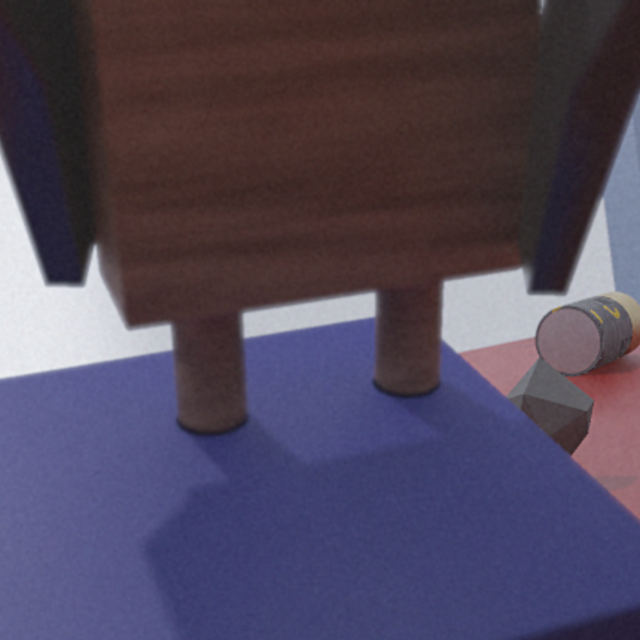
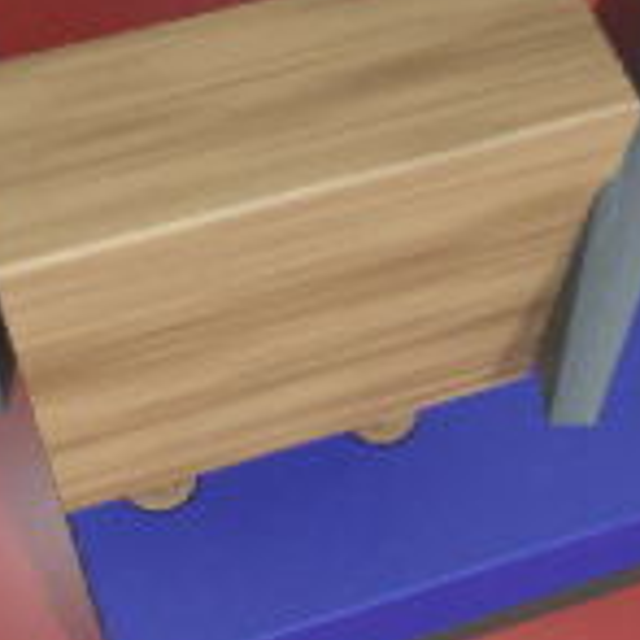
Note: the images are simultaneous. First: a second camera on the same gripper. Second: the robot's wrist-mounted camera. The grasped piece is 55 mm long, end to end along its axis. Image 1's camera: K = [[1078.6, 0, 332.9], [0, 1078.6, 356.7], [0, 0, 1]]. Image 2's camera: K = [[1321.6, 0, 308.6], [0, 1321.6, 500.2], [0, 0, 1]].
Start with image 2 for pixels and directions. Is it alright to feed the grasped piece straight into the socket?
Yes. It's lined up and straight, so slide it straight in.

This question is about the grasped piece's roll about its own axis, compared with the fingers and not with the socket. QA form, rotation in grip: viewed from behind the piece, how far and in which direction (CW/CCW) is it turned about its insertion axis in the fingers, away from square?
20° CCW

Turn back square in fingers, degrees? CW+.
+20°
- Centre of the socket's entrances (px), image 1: (312, 399)
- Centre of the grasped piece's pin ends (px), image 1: (313, 398)
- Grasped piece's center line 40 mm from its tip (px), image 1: (306, 53)
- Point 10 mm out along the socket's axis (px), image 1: (310, 322)
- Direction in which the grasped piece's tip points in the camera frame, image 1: [0.01, 0.90, 0.45]
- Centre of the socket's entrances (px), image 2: (270, 443)
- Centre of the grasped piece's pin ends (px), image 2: (269, 443)
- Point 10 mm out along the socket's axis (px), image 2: (273, 400)
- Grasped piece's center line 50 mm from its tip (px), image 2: (289, 136)
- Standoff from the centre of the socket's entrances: 0.2 mm
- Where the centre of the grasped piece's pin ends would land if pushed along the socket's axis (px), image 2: (269, 443)
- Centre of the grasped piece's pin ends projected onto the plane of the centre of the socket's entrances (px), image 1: (313, 399)
